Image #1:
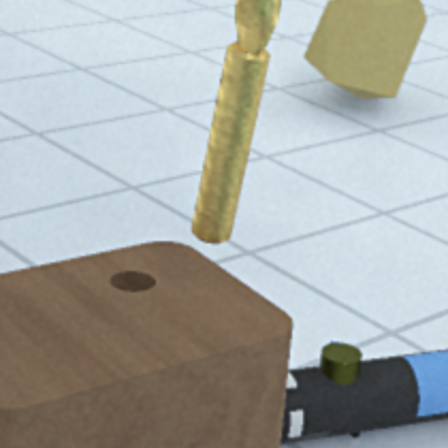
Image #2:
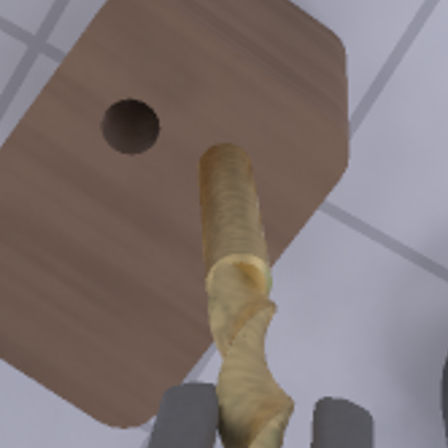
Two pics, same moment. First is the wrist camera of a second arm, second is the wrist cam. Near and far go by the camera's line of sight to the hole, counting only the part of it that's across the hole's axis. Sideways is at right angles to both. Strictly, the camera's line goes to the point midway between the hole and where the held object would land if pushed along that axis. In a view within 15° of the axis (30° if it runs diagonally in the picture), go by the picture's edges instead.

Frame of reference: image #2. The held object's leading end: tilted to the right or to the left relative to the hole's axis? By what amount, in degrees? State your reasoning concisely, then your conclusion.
Leading end at (224, 166)
50 mm back along its center line: (256, 421)
If it were straight, that would be at (164, 409)
The difference has a component of 91.0 px to the right
At about 13.51 px/mm, that's 91.0 / 13.51 = 6.7 mm
Its tail end leans asin(6.7 / 50) = 8° that way, so its leading end points to the left
Answer: 8° left

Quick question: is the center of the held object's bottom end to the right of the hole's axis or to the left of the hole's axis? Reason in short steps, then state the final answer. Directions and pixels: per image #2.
Leading end at (224, 166), hole at (130, 127)
Gap along the axis ≈ 10.6 mm
Pushed straight in, it lands at (232, 134)
Its miss has a component of 98.0 px to the right
Scale that way ≈ 8.31 px/mm
Offset = 98.0 / 8.31 = 11.8 mm
Answer: right
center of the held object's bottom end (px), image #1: (210, 235)
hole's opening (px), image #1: (132, 281)
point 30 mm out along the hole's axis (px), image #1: (139, 91)
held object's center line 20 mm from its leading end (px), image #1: (236, 109)
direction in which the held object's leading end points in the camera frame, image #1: [-0.20, 0.83, 0.52]
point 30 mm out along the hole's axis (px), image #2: (80, 227)
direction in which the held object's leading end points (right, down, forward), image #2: [-0.15, -0.24, 0.96]
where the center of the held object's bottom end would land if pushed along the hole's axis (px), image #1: (205, 300)

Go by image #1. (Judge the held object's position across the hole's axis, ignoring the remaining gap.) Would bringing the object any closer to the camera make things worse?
Yes

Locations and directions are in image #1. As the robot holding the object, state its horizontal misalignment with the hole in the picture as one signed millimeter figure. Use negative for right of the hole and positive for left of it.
-11.2 mm

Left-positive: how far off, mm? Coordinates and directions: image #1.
-11.2 mm

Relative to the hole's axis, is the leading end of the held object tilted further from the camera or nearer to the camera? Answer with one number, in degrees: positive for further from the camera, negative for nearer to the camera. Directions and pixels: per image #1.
4
